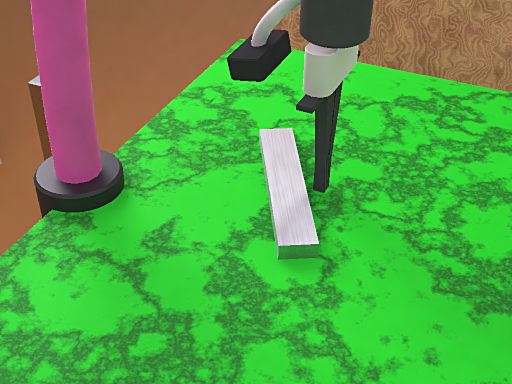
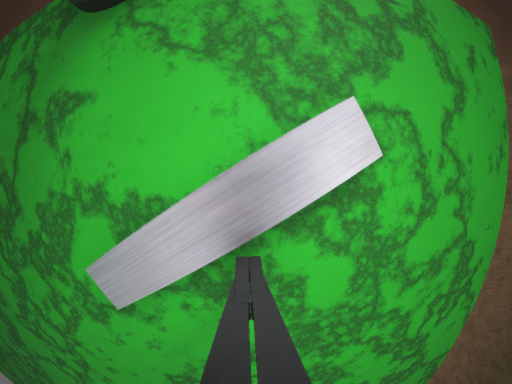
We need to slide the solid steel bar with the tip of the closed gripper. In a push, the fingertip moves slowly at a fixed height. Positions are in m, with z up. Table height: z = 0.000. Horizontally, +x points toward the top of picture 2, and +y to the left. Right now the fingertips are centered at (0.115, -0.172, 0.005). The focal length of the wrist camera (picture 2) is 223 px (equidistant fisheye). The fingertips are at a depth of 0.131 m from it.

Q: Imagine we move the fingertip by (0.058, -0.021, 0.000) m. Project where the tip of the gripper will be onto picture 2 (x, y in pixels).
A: (285, 168)

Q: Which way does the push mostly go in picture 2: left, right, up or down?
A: up

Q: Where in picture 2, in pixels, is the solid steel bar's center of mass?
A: (213, 218)

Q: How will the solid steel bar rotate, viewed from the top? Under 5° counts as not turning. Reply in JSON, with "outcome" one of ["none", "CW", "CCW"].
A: {"outcome": "CCW"}
